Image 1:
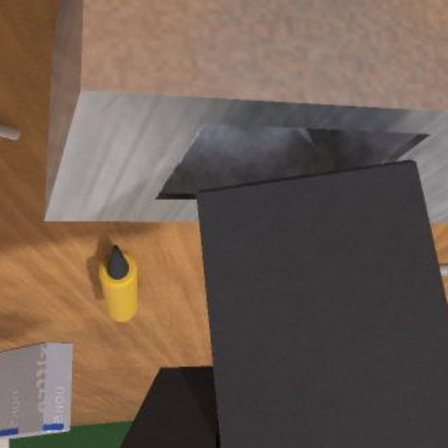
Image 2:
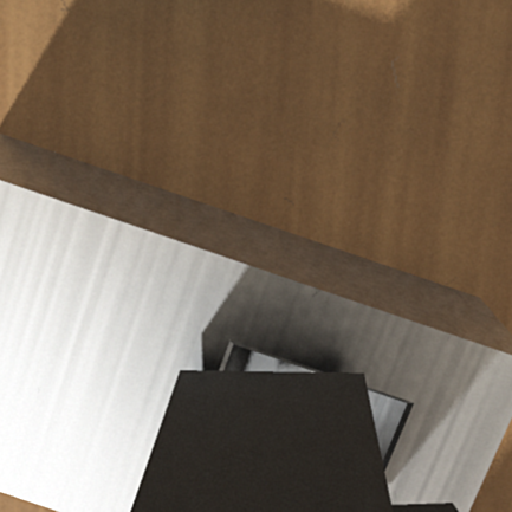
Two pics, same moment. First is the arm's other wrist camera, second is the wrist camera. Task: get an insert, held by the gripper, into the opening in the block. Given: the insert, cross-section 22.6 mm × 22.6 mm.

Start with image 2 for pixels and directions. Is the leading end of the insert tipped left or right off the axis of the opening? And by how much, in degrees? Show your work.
Leading end at [272, 455]
10 mm back along its center line: [269, 497]
If it were straight, that would be at [274, 499]
The difference has a component of 4.9 px left
At about 8.8 px/mm, that's 4.9 / 8.8 = 0.6 mm
Its rear end leans asin(0.6 / 10) = 3° that way, so its leading end points right
So: 3 deg right
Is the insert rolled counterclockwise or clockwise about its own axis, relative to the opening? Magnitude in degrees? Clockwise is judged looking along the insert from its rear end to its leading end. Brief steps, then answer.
Across its leading end, its midline runs from [186, 452] to [359, 457]
Matched to the opening, that would run from [191, 424] to [354, 485]
So it's rolled about 21° counterclockwise
So: 21 deg counterclockwise
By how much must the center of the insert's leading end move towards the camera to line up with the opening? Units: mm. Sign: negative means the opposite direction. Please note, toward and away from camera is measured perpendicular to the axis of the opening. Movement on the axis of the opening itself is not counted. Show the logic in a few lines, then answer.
Image 2: leading end at [272, 455], opening at [289, 455]
Image 1: leading end at [305, 201], opening at [283, 168]
Let g be the gap along the axis, d the offset away from image 2's camera, and s the offset to the right in image 2
s ≈ -2.1 mm
In image 2 it looks -0.2 mm out along the axis: 0.49 g + 0.87 d + 0.02 s = -0.2
In image 1 it looks 3.9 mm out along the axis: 0.95 g - 0.31 d + 0.02 s = 3.9
Solving: g = 3.5 mm, d = -2.1 mm
So: -2.1
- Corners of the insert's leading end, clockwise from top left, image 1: [200, 189], [410, 159], [389, 211], [220, 236]
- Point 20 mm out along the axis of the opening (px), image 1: [299, 354]
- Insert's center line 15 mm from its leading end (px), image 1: [327, 338]
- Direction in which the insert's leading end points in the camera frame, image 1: [-0.14, -0.90, 0.42]
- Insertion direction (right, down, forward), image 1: [-0.09, -0.89, 0.44]
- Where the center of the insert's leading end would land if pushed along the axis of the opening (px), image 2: [271, 441]
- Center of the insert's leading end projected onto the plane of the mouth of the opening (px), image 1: [303, 172]
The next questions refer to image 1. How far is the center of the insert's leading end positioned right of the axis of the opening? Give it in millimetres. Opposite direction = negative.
+2.2
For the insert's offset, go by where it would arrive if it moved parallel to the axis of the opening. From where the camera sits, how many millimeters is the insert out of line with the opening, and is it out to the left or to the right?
2.2 mm, to the right
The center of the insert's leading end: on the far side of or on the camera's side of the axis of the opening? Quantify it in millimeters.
2.0 mm to the far side
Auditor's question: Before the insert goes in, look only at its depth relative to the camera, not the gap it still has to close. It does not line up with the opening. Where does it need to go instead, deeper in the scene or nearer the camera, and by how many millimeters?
Nearer the camera, 2.0 mm
